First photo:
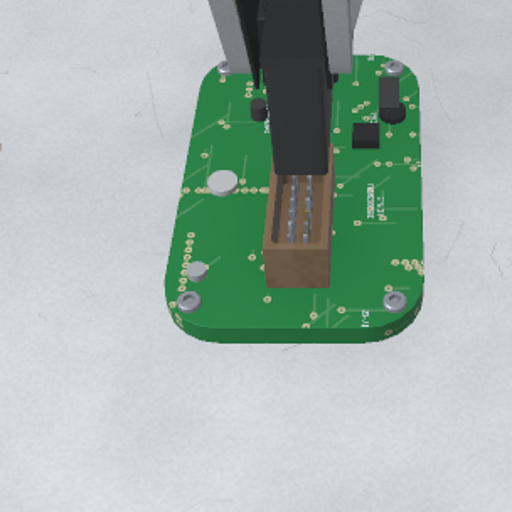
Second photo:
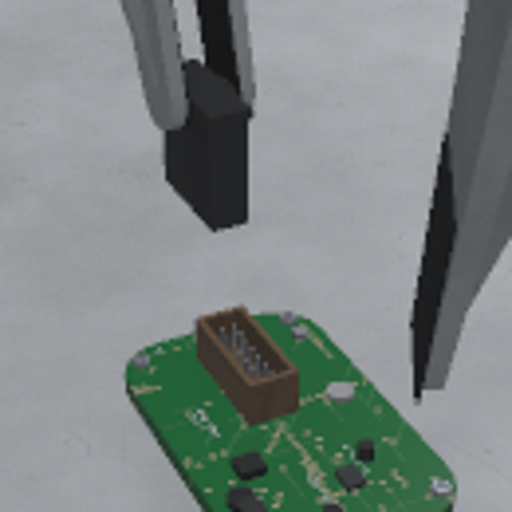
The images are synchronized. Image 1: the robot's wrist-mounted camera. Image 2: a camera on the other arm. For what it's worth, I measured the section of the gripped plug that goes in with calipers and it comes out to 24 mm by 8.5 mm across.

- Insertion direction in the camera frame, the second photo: [-0.02, 0.76, 0.64]
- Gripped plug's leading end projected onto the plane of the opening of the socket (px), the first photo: x=313, y=242
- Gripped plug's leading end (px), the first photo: x=305, y=123
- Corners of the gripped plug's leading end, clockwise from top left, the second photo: x=163, y=179, x=200, y=171, x=250, y=223, x=211, y=233
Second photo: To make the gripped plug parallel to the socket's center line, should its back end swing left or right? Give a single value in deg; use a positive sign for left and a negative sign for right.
0
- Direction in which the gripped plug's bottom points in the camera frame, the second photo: [-0.02, 0.76, 0.64]
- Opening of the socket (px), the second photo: x=246, y=344
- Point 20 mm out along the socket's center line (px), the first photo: x=293, y=117
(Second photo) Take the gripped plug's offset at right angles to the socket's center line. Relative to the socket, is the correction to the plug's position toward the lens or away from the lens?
Toward the lens
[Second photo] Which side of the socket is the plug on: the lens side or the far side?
the far side
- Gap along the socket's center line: 29.9 mm
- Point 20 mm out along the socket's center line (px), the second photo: x=245, y=266
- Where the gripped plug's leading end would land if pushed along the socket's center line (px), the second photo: x=209, y=319
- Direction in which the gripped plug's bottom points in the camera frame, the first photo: [0.00, 0.74, 0.67]
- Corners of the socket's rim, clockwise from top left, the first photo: x=280, y=148, x=326, y=148, x=320, y=243, x=270, y=243
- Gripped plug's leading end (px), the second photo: x=205, y=201
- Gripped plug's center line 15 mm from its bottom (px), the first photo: x=300, y=54
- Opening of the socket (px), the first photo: x=299, y=193
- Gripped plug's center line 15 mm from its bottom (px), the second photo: x=204, y=134
